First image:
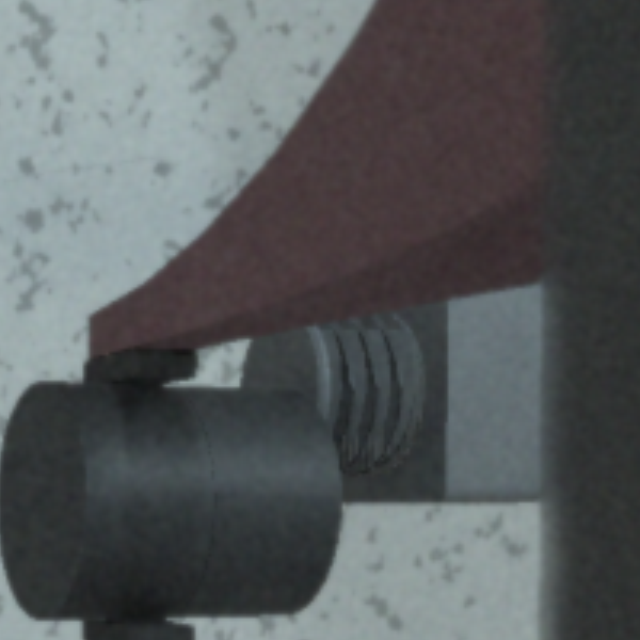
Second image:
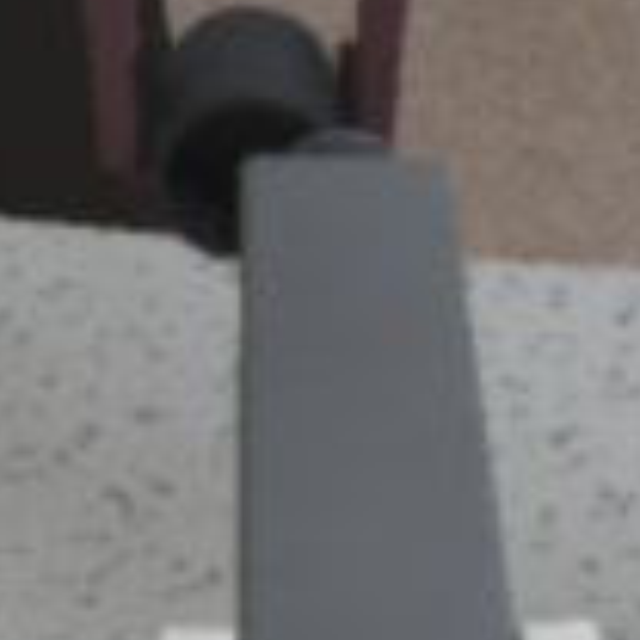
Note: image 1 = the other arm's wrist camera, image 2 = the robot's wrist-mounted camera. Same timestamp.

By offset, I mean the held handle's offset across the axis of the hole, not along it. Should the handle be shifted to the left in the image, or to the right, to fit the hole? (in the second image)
It should be shifted to the left.

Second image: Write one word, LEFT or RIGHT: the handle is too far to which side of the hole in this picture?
RIGHT

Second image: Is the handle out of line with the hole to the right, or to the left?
right

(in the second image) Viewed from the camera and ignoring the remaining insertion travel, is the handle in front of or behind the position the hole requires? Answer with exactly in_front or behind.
behind
